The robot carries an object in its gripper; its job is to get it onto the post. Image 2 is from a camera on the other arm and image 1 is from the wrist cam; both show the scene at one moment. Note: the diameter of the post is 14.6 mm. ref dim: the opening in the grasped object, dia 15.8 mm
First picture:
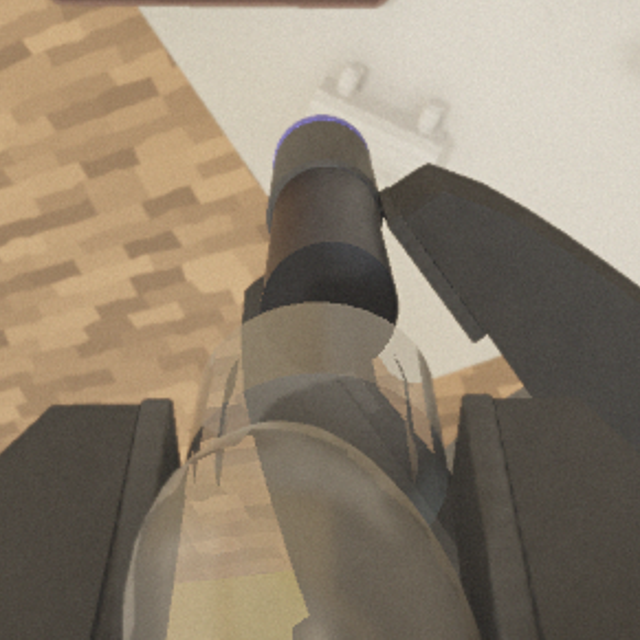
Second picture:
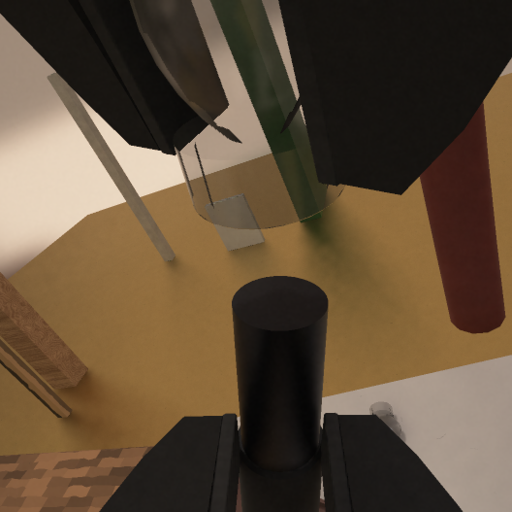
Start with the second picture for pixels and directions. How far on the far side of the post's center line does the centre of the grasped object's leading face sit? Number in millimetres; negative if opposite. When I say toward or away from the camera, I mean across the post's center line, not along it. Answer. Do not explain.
+0.6
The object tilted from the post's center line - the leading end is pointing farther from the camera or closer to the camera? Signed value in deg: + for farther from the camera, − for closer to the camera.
+10.4
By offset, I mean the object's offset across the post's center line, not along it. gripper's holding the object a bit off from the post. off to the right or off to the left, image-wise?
to the left
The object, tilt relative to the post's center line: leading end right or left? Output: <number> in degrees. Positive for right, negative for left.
+8.1
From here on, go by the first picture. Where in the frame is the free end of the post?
(330, 308)
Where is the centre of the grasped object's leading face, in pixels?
(316, 399)
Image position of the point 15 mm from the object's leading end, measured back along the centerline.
(316, 556)
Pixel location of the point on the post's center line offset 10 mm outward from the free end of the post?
(332, 353)
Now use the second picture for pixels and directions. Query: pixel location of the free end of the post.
(280, 300)
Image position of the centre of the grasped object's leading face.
(268, 186)
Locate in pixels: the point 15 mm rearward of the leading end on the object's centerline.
(246, 63)
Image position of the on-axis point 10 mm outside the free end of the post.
(280, 240)
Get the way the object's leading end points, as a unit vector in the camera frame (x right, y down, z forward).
[0.13, 0.78, 0.61]
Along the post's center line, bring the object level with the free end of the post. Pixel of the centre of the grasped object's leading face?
(270, 298)
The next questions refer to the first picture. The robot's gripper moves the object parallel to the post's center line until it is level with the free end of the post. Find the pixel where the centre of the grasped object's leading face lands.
(315, 312)
